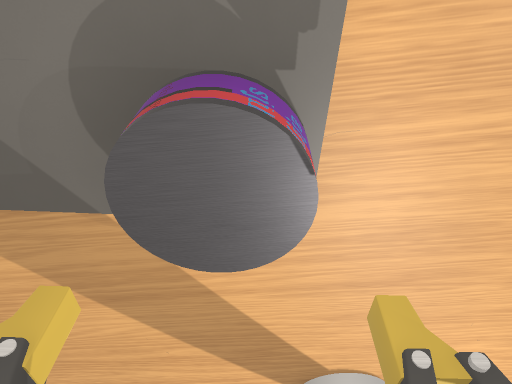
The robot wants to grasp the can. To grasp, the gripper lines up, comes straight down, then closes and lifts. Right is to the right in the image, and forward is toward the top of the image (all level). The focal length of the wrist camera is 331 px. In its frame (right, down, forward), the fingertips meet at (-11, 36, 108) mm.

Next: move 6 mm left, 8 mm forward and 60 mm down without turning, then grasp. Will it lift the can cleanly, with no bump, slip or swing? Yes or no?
Yes

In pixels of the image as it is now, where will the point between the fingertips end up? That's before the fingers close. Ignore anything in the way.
(220, 178)

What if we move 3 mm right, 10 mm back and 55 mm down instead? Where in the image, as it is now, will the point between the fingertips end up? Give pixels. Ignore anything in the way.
(242, 214)

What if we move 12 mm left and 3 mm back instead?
(186, 307)

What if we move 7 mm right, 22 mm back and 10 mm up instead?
(245, 366)
